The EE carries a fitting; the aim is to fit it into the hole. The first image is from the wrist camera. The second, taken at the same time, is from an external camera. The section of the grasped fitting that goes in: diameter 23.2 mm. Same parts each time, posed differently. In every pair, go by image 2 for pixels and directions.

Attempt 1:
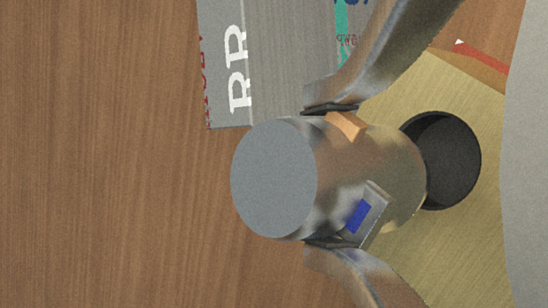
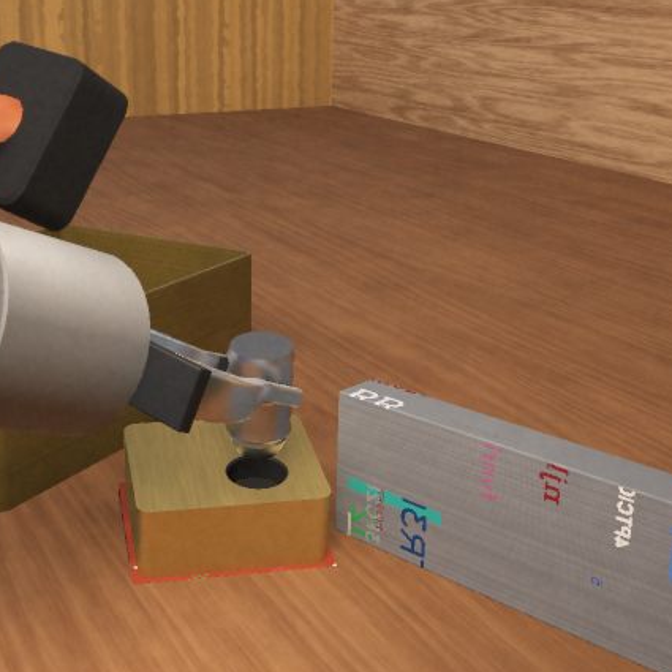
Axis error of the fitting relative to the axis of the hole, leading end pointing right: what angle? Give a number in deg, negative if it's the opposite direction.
0

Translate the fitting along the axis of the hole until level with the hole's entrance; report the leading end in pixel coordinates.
[257, 462]

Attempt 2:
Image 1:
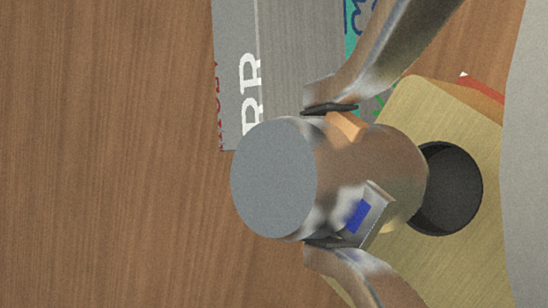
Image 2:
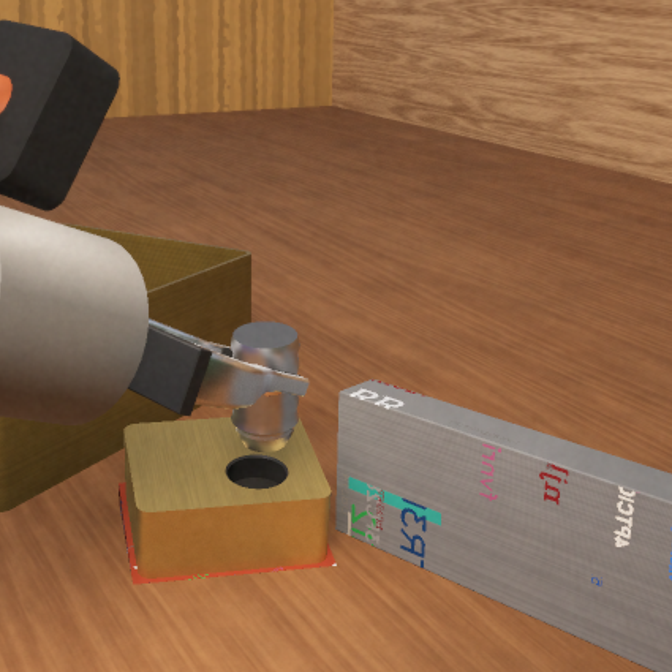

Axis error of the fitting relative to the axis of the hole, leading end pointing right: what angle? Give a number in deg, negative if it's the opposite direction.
2

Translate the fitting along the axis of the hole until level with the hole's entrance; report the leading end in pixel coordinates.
[263, 472]
